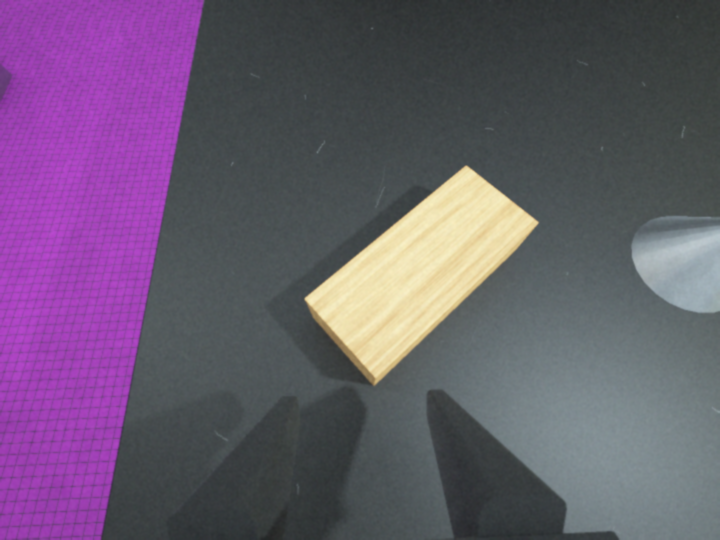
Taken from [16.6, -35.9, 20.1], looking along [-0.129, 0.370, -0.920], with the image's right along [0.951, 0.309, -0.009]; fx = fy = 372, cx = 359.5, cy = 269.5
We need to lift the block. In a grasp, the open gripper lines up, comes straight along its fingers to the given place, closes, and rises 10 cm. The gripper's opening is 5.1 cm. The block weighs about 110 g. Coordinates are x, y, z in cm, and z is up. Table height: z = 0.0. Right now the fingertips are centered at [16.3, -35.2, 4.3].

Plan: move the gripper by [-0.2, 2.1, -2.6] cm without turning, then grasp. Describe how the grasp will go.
A finger catches its edge, and pushes it aside.

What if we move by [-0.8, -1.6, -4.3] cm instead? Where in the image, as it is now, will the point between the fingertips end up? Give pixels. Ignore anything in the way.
[337, 439]

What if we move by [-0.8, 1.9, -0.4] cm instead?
[359, 356]

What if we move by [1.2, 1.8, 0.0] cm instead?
[402, 372]
